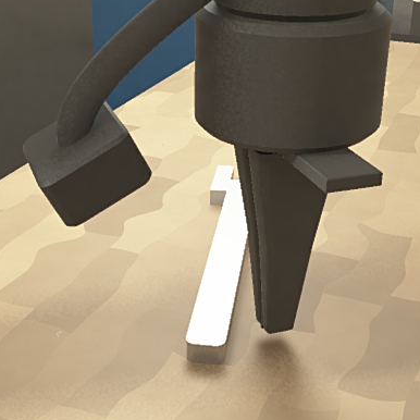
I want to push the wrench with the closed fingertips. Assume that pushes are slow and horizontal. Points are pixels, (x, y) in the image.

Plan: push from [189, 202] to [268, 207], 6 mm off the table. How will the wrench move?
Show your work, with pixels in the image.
In the image, it goes mostly right.
The center of mass is at [231, 239].
The push's line passes above the center of mass.
Pushing right, above the center of mass, turns it clockwise.
Answer: It slides, and turns clockwise by about 15° (seen from above).
